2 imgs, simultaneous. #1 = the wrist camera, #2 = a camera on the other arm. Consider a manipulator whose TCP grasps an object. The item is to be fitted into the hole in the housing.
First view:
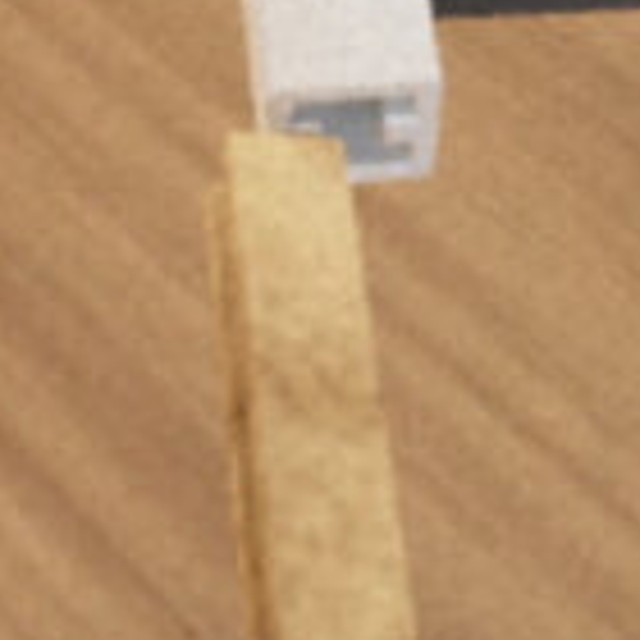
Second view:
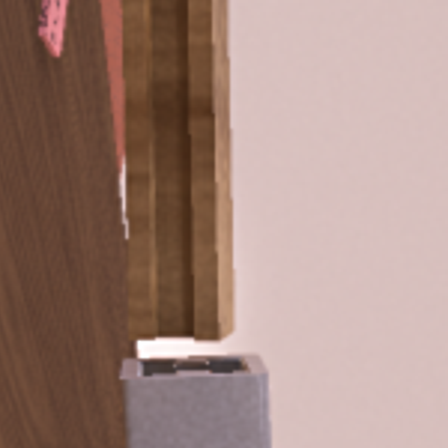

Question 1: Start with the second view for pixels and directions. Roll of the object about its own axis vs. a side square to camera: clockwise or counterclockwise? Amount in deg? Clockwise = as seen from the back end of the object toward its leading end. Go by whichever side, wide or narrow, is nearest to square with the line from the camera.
12° clockwise
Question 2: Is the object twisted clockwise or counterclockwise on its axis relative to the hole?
Clockwise
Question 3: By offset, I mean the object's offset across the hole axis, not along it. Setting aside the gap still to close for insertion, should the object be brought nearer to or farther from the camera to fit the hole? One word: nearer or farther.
nearer
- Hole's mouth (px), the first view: [351, 136]
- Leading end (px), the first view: [272, 169]
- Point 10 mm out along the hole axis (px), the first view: [370, 269]
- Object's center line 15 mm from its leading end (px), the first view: [296, 374]
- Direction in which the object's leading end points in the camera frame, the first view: [-0.05, -0.78, 0.62]
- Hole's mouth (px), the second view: [192, 365]
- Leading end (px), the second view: [183, 335]
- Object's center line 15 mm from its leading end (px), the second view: [179, 156]
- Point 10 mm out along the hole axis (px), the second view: [186, 240]
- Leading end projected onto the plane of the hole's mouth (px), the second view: [184, 356]
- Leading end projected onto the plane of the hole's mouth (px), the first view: [269, 147]
